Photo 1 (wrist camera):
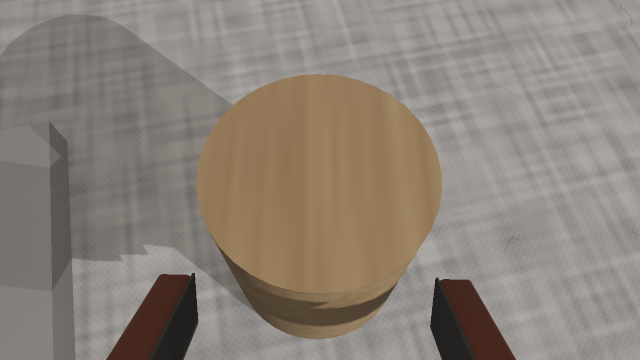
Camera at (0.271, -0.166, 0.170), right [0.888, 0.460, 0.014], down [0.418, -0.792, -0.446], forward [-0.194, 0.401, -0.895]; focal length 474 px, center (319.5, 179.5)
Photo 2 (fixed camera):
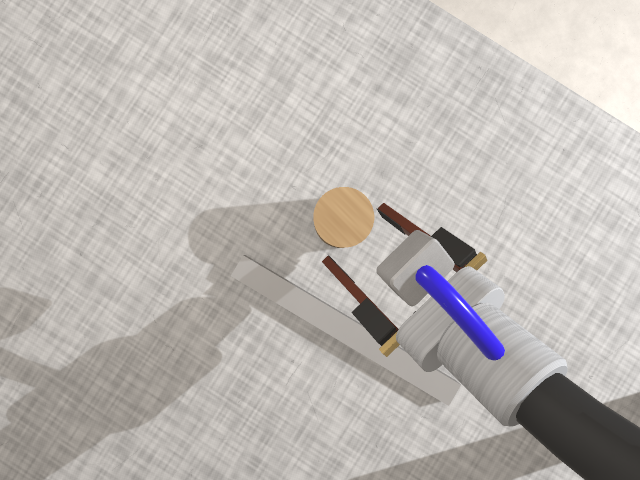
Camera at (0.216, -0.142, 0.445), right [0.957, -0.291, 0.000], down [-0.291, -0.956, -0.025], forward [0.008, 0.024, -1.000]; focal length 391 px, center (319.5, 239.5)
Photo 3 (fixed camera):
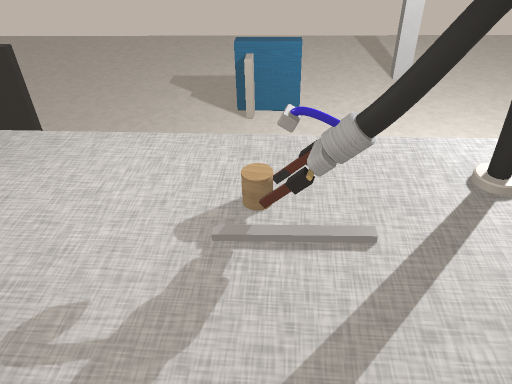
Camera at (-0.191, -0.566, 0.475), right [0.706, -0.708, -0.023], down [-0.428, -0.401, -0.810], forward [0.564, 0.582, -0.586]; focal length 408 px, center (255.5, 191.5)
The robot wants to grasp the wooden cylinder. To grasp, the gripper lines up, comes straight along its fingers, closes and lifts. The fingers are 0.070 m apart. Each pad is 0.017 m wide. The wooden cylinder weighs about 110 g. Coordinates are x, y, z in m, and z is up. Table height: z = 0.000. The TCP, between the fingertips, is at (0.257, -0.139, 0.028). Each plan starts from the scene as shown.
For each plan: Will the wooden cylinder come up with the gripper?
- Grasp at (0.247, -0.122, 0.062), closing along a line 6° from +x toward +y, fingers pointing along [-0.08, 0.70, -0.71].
Yes
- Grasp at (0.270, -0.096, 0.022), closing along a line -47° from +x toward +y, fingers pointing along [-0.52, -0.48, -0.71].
No
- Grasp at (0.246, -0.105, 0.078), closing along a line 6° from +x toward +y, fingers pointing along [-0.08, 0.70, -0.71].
No
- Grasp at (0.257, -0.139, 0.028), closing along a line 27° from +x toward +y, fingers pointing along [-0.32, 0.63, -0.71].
No
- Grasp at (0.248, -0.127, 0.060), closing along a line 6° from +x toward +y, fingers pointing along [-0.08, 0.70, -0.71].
Yes
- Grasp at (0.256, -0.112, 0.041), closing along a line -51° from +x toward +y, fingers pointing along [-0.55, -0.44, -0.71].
Yes
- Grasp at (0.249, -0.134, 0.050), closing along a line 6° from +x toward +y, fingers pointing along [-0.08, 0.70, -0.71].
Yes
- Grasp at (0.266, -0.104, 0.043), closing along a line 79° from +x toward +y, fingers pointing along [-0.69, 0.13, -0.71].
No
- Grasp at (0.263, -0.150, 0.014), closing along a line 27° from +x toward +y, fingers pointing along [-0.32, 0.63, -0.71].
No
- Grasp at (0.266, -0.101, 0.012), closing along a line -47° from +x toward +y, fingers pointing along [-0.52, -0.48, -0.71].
No
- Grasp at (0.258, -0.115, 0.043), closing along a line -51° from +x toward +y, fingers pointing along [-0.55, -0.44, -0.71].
Yes
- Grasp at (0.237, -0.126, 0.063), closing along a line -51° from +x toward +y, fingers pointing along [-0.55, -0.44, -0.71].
Yes
